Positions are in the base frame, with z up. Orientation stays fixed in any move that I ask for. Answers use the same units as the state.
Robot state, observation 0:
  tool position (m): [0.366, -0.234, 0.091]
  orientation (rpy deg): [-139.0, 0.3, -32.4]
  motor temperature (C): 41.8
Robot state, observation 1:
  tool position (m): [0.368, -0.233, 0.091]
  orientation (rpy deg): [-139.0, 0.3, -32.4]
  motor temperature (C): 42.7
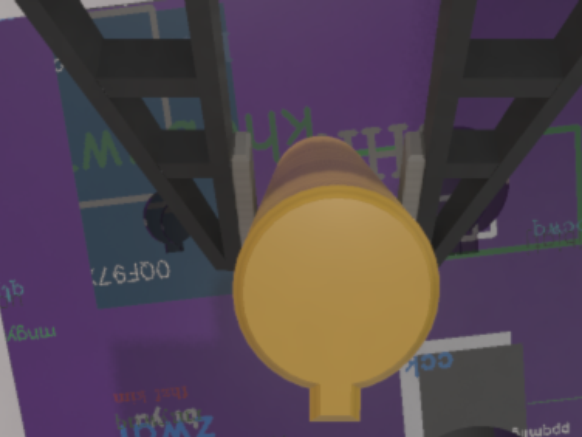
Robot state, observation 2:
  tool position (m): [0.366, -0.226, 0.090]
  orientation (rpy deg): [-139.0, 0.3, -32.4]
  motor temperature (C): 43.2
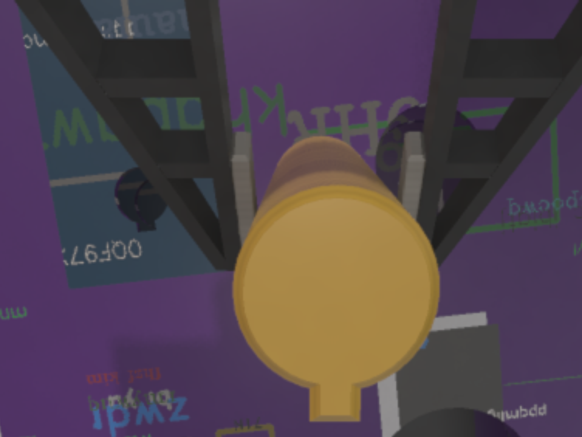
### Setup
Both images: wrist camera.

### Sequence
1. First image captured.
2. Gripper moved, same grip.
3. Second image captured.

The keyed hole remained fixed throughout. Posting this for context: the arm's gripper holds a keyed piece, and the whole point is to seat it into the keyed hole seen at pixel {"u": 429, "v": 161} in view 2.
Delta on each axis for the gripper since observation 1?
[-0.002, 0.007, -0.001]

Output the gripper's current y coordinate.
-0.226
